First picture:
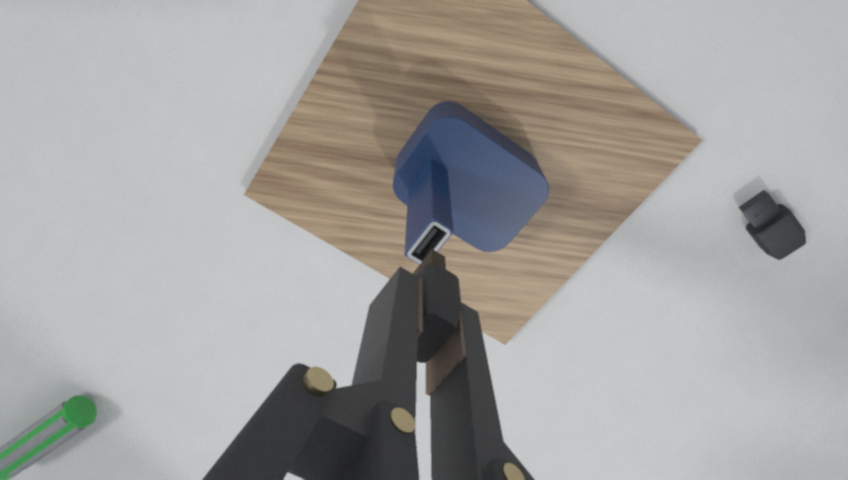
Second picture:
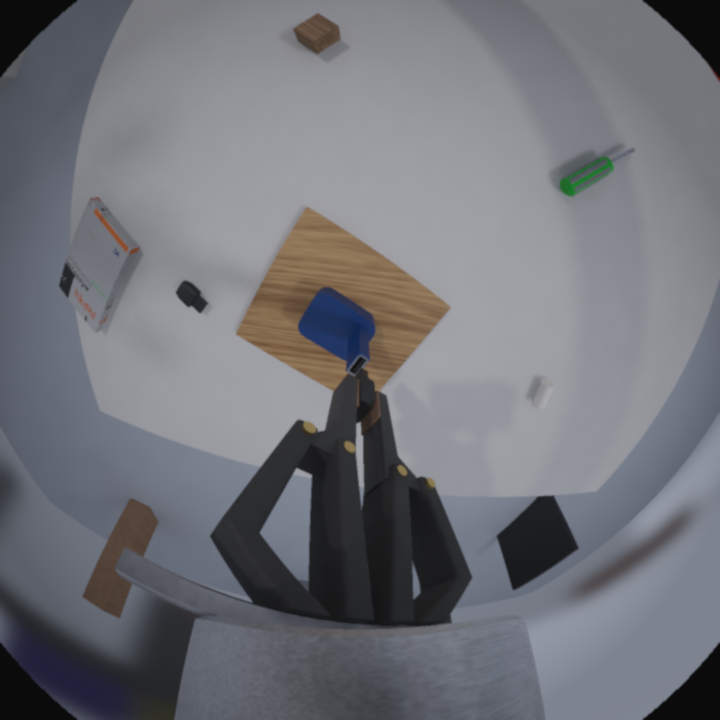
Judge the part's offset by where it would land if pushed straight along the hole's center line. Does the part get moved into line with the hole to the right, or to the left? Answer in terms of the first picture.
right
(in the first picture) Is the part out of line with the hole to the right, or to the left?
left
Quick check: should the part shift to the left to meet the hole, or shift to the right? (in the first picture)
It should shift to the right.
